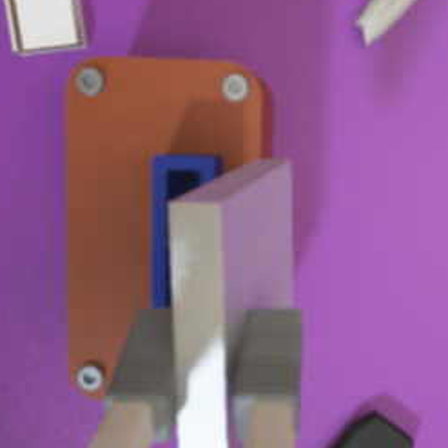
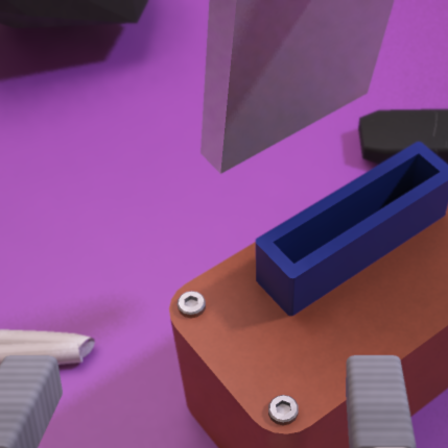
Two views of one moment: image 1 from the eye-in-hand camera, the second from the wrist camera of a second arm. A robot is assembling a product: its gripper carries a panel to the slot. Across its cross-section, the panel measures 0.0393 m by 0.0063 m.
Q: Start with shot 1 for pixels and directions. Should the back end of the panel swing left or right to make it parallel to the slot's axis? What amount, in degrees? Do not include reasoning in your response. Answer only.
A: 6° right

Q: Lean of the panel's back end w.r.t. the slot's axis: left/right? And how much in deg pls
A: 6° left

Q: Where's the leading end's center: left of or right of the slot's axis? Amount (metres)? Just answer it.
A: 0.0196 m right

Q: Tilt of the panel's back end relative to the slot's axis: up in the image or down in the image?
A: Down

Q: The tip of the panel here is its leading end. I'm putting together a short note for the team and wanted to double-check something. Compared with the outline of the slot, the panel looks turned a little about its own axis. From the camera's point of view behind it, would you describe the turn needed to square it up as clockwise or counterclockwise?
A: Clockwise

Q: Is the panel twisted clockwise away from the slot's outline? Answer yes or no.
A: No

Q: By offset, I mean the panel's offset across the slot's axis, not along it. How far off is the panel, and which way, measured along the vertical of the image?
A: 2.8 mm toward the top

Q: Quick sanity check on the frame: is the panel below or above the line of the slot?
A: Above
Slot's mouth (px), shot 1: [182, 268]
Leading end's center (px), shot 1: [276, 263]
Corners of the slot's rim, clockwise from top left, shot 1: [166, 169], [200, 170], [197, 365], [164, 364]
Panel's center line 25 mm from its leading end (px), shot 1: [250, 296]
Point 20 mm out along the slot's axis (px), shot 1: [162, 287]
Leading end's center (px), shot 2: [287, 122]
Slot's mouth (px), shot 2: [359, 205]
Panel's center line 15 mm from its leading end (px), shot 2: [298, 66]
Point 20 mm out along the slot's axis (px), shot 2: [369, 135]
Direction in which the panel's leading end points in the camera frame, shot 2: [-0.15, 0.52, 0.84]
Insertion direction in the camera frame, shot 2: [-0.04, 0.55, 0.83]
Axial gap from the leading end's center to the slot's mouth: 0.0101 m
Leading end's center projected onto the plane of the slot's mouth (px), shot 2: [286, 157]
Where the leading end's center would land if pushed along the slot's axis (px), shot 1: [279, 255]
